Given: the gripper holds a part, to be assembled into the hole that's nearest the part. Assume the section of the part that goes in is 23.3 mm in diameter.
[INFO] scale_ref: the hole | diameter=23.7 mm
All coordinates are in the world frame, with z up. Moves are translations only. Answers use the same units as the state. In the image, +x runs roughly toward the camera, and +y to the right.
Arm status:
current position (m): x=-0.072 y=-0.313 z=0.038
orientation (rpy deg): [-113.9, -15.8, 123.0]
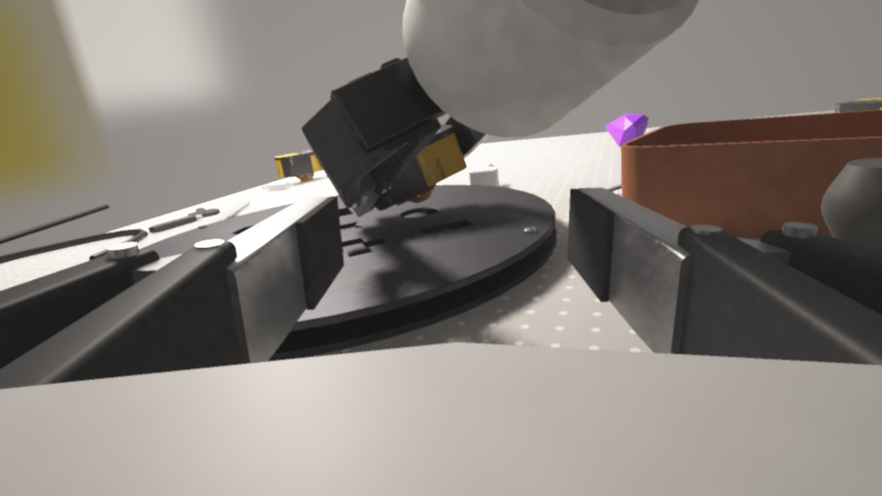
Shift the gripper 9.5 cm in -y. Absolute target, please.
x=-0.072 y=-0.408 z=0.038
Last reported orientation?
[-113.9, -15.8, 123.0]
